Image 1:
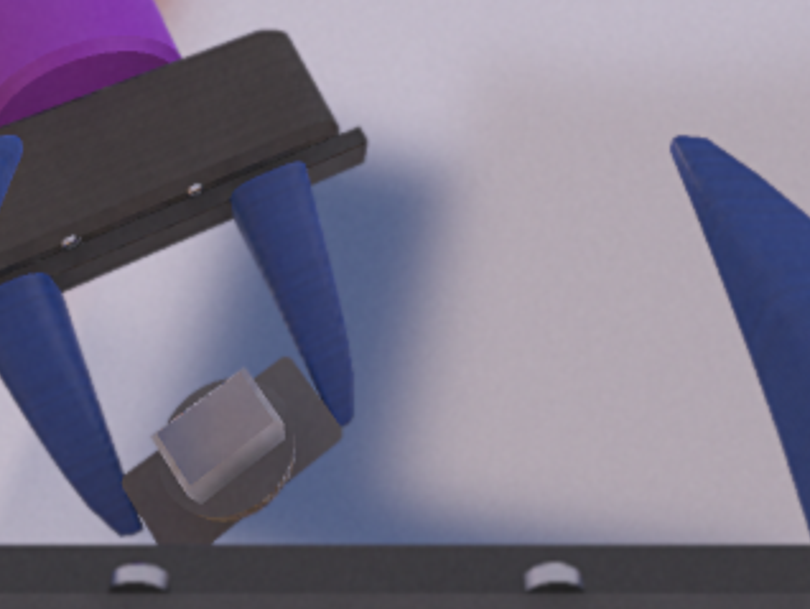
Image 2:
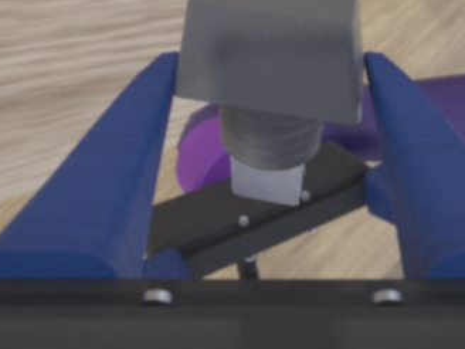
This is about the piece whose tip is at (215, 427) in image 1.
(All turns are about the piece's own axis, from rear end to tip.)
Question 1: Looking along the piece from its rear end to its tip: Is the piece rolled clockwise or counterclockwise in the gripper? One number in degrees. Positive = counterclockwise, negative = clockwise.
-11
